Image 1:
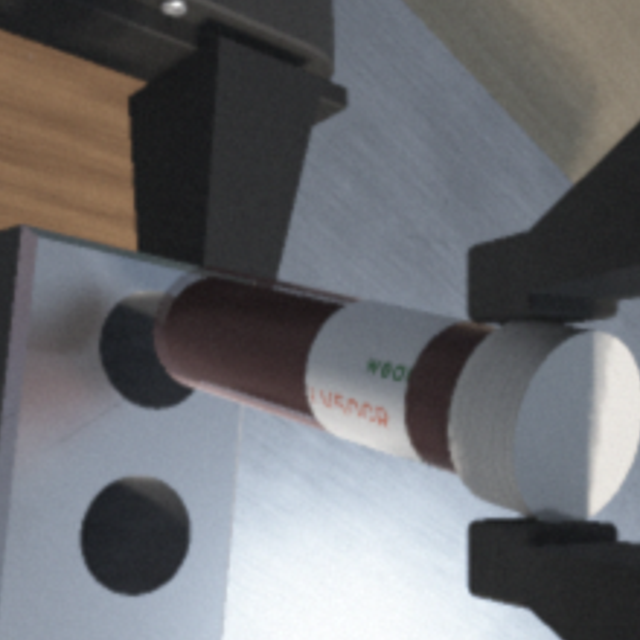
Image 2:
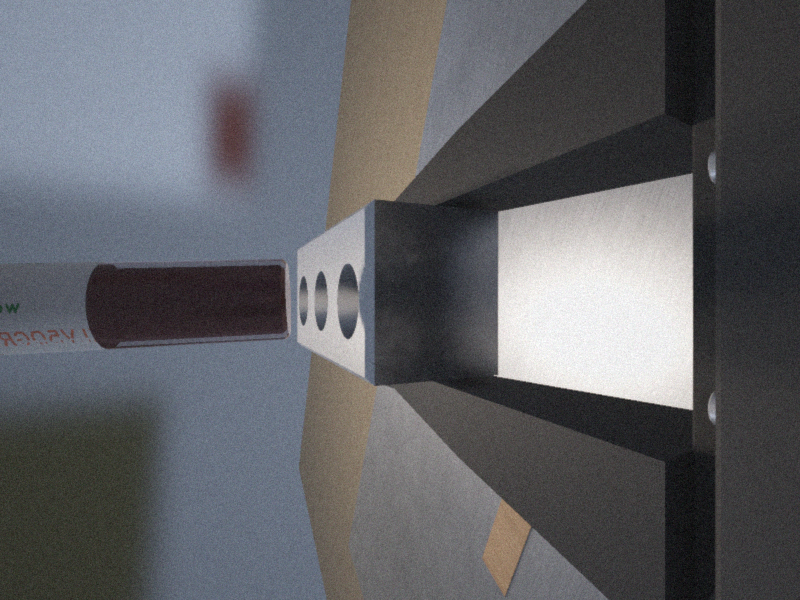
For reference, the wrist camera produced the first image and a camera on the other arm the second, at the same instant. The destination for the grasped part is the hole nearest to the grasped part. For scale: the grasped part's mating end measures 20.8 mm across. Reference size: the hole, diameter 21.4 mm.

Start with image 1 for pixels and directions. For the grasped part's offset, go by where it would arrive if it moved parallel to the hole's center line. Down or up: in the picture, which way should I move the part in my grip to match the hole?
down
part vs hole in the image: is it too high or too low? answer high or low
high
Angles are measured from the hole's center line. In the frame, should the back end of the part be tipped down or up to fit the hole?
up
